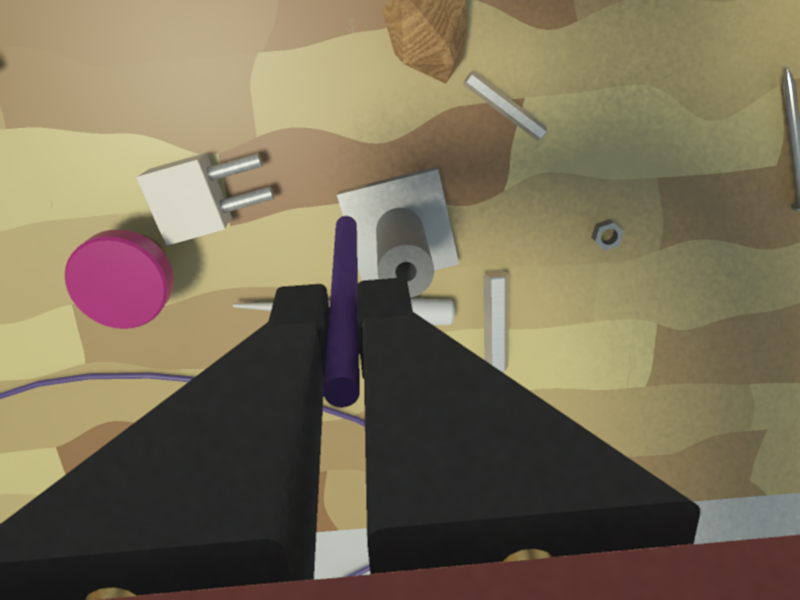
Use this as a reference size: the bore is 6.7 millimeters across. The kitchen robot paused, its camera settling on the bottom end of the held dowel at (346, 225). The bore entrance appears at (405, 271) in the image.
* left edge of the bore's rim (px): (395, 272)
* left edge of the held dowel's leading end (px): (335, 226)
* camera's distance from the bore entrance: 19.3 cm
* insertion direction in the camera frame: [-0.05, -0.41, 0.91]
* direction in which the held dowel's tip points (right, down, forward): [-0.07, -0.44, 0.89]

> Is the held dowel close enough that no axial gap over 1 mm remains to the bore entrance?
no
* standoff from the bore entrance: 26.6 mm
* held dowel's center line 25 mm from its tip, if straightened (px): (342, 260)
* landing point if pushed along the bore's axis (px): (349, 198)

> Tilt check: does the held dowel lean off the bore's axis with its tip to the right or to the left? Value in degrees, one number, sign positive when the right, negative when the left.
-1

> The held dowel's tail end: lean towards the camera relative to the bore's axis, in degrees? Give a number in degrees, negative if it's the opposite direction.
-2

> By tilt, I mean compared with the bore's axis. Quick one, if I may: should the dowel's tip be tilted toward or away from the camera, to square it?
Away

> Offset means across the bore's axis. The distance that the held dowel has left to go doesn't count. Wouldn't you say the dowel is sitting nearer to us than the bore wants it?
Yes

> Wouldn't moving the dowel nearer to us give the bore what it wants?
No
